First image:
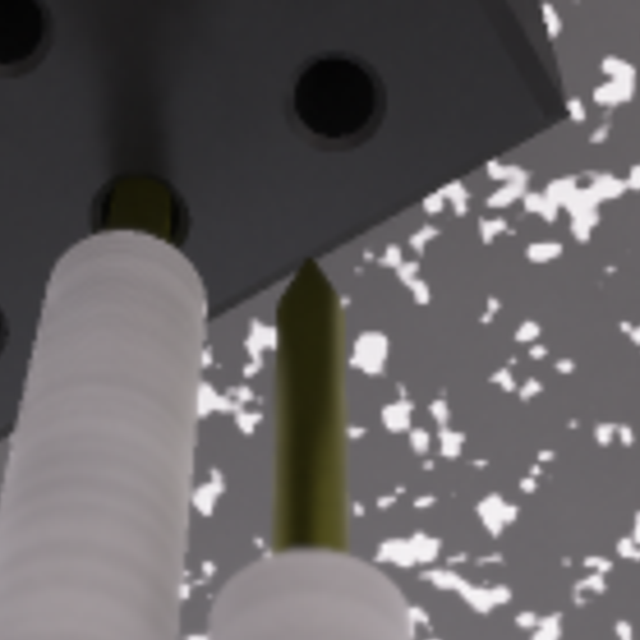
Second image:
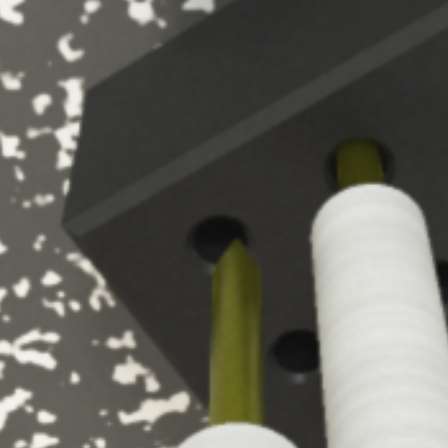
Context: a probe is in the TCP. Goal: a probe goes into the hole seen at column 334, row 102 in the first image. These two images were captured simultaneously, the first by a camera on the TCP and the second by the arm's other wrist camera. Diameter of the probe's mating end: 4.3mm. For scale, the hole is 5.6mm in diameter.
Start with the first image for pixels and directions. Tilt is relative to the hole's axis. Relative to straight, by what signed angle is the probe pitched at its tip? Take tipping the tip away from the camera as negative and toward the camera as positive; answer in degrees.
+3°
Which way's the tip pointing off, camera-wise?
Toward the camera.
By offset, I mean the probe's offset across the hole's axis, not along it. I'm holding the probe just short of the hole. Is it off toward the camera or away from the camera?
It's off away from the camera.
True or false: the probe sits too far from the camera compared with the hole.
True
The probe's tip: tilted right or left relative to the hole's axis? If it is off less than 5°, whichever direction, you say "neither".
neither
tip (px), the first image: (310, 261)
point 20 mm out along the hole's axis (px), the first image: (338, 232)
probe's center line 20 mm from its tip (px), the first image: (310, 434)
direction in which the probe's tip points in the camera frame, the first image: [0.00, -0.67, 0.74]
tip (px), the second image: (236, 242)
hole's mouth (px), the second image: (220, 245)
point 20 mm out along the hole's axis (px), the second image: (218, 358)
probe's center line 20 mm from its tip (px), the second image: (236, 354)
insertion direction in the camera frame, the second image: [0.00, -0.63, 0.78]
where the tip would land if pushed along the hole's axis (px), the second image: (236, 188)
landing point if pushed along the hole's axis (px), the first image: (310, 193)
